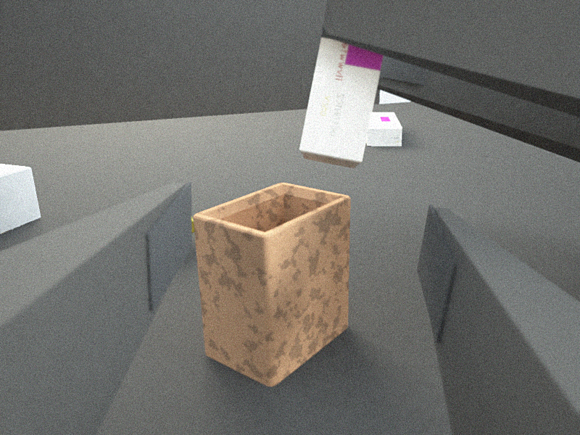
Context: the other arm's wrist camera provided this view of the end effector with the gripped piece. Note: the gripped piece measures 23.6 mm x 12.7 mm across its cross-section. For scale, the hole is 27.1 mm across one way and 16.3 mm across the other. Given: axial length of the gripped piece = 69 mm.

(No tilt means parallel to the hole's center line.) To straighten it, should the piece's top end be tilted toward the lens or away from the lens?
Toward the lens, 17 degrees.
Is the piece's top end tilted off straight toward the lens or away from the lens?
Away from the lens, 17 degrees.
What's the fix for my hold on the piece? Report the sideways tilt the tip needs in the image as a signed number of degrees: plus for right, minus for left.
12°
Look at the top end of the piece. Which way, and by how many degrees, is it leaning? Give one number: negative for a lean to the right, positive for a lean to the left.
-12°
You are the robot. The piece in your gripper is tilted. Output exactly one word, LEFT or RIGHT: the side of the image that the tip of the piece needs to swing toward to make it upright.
RIGHT
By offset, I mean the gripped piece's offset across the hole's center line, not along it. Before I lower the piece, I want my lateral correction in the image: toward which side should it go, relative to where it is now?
The left.
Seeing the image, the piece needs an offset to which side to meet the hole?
The left
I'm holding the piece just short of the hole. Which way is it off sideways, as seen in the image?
Right.
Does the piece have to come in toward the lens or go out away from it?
out
